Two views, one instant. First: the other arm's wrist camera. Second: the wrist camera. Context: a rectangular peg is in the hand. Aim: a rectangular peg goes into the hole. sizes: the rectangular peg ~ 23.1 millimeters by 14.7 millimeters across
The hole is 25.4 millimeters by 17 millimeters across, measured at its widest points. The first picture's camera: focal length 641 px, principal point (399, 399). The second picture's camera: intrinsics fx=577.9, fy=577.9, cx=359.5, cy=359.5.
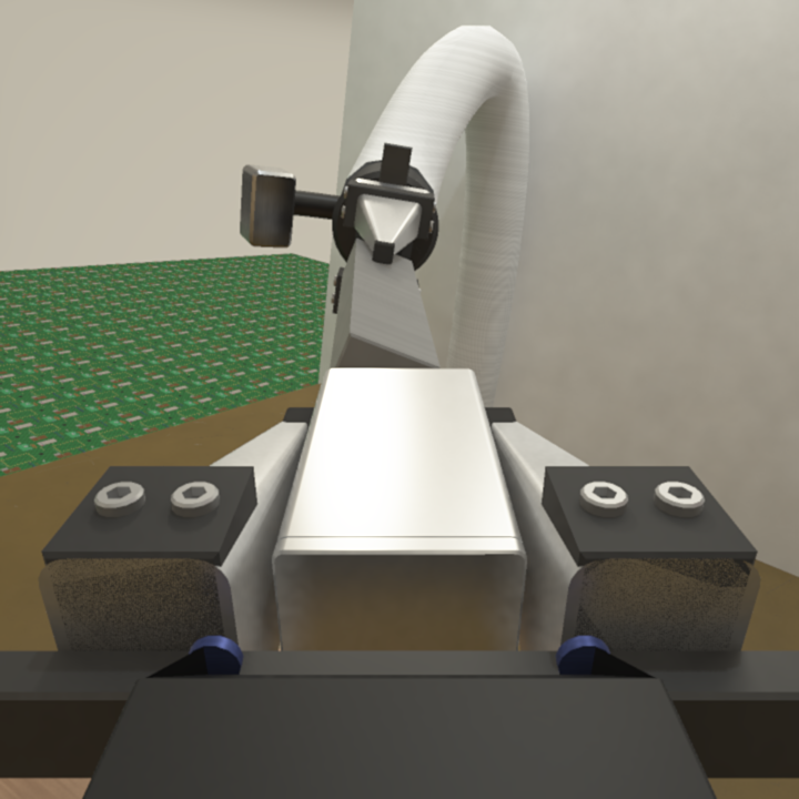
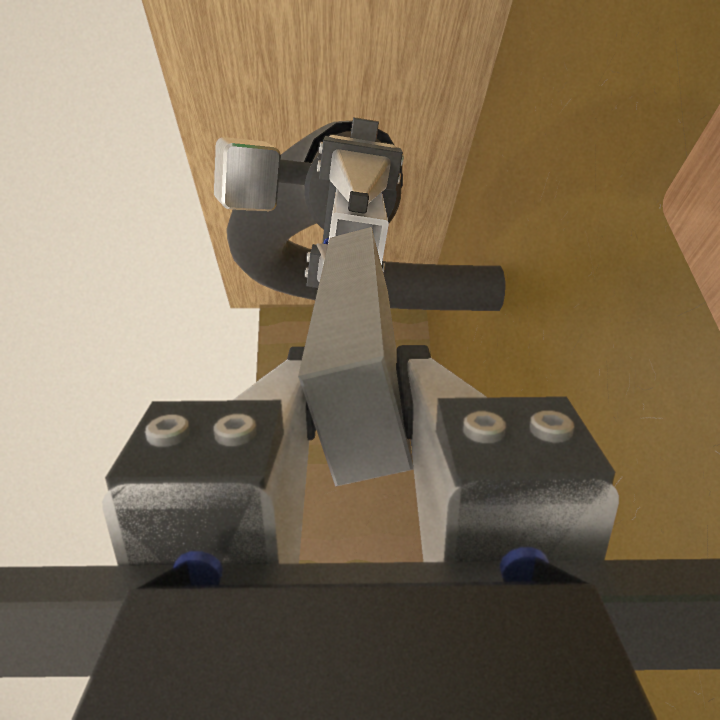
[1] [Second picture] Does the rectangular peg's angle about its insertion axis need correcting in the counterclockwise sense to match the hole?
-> No.

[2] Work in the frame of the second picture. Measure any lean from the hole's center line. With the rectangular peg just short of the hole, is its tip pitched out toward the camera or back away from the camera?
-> Back away from the camera

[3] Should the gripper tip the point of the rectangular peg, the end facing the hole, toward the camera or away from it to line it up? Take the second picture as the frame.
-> Toward the camera

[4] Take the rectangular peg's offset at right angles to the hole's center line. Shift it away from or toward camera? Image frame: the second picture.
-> Away

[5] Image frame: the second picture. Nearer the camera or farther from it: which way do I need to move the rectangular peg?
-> Farther from it.

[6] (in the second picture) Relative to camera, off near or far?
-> Near

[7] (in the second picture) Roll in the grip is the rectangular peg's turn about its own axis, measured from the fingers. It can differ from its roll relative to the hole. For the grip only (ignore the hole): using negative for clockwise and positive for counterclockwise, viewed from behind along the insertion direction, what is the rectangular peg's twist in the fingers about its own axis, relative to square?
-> 14°

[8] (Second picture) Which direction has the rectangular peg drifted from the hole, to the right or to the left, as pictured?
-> It has drifted to the right.

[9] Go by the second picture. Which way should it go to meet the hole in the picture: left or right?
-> Left

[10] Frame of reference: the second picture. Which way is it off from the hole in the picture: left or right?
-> Right
